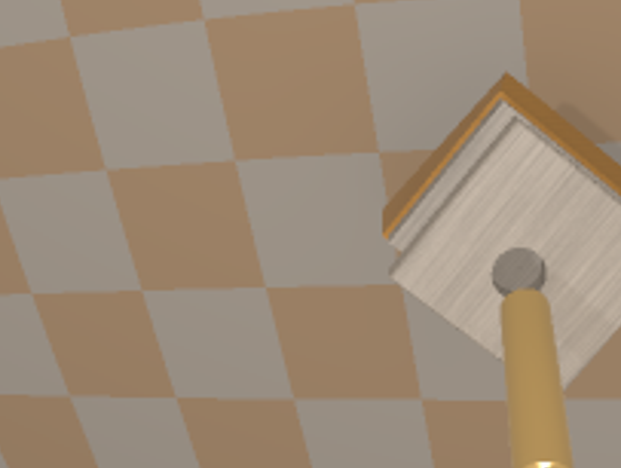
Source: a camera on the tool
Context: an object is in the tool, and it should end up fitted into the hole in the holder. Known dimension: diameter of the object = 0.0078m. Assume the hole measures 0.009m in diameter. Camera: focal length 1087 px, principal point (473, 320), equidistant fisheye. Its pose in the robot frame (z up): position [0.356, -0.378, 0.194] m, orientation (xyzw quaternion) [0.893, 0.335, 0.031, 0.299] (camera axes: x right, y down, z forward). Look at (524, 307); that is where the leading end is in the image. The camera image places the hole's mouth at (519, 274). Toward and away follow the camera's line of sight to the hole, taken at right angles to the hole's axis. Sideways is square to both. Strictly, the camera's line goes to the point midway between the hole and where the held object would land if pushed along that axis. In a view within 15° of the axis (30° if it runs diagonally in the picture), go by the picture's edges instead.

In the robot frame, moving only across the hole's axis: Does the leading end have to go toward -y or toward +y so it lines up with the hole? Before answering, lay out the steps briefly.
Move to the right ≈ 1.1 mm, along [0.50, 0.82, -0.29]
Move further from the camera ≈ -2.2 mm, along [0.87, -0.47, 0.17]
y: 1.1 × 0.82 + -2.2 × -0.47 = 1.9 mm
Final answer: +y
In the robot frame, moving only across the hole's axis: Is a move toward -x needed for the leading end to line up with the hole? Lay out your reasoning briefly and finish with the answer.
Move to the right ≈ 1.1 mm, along [0.50, 0.82, -0.29]
Move further from the camera ≈ -2.2 mm, along [0.87, -0.47, 0.17]
x: 1.1 × 0.5 + -2.2 × 0.87 = -1.4 mm
Final answer: Yes
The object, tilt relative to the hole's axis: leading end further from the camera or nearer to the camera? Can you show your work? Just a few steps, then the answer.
Leading end at (524, 307)
30 mm back along its center line: (538, 428)
If it were straight, that would be at (551, 379)
The difference has a component of 43.8 px further from the camera
At about 7.0 px/mm, that's 43.8 / 7.0 = 6.3 mm
Its tail end leans asin(6.3 / 30) = 12° that way, so its leading end points nearer to the camera
Final answer: Nearer
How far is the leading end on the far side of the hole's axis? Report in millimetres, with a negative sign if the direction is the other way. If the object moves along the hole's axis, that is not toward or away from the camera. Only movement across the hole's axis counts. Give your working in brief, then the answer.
Leading end at (524, 307), hole at (519, 274)
Gap along the axis ≈ 10.3 mm
Pushed straight in, it lands at (517, 288)
Its miss has a component of 12.6 px further from the camera
Scale that way ≈ 5.84 px/mm
Offset = 12.6 / 5.84 = 2.2 mm
Final answer: 2.2
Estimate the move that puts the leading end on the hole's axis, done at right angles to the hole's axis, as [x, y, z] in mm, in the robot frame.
[-1.3, 1.9, -0.7]
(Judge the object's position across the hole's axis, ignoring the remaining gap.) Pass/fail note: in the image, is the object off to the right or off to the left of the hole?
Off to the left
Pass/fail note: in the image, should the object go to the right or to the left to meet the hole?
To the right
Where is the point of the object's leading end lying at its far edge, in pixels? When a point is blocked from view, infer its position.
(531, 323)
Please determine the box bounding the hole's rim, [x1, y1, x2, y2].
[491, 247, 546, 300]
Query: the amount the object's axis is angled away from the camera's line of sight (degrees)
32
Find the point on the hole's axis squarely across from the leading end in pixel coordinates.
(526, 292)
